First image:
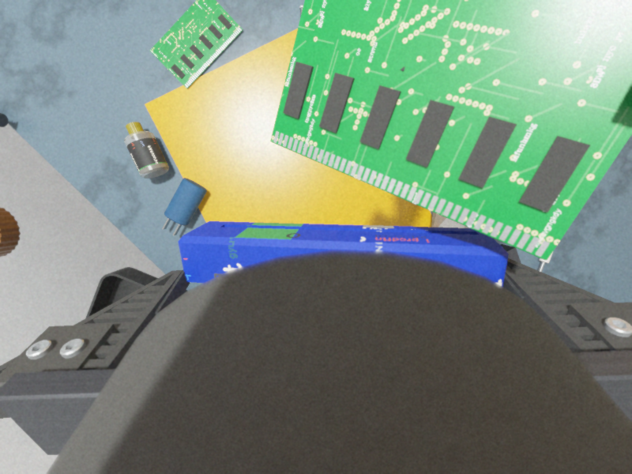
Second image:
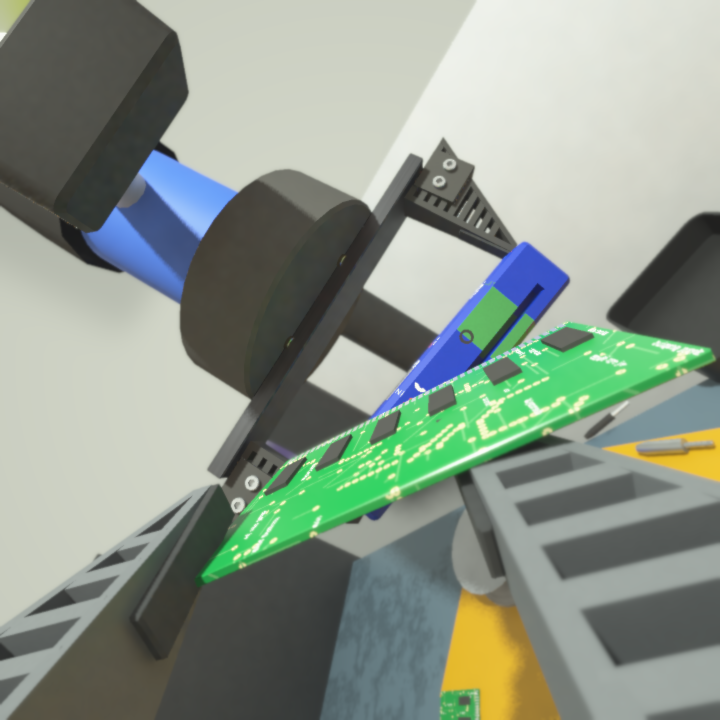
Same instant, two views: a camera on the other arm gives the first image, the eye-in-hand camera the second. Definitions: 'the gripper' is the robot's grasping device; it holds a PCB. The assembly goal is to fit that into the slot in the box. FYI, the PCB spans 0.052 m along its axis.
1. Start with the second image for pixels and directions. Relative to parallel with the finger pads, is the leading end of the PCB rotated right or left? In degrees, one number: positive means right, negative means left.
6

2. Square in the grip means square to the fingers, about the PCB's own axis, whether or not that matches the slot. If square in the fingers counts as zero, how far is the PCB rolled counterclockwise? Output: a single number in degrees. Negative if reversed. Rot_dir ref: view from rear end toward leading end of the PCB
12

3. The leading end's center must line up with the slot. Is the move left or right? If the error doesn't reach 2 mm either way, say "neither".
right

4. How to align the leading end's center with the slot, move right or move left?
right

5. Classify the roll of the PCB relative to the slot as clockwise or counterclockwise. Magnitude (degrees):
21 degrees clockwise

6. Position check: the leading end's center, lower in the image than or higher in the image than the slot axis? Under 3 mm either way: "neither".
lower

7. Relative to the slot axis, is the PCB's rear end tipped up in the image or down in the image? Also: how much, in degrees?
15 degrees down
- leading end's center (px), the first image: [383, 190]
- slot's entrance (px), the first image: [340, 229]
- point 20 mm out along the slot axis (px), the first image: [340, 168]
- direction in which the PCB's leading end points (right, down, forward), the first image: [-0.30, 0.88, 0.36]
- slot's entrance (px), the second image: [458, 387]
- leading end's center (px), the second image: [415, 400]
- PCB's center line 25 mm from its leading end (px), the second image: [410, 430]
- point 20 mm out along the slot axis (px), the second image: [480, 385]
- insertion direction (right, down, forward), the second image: [-0.04, 0.10, 0.99]
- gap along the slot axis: 15.1 mm
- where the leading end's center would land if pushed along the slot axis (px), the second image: [406, 400]
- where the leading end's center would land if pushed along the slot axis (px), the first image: [381, 240]

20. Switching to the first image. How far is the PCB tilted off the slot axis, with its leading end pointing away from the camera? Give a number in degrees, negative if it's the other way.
1

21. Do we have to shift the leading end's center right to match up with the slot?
no
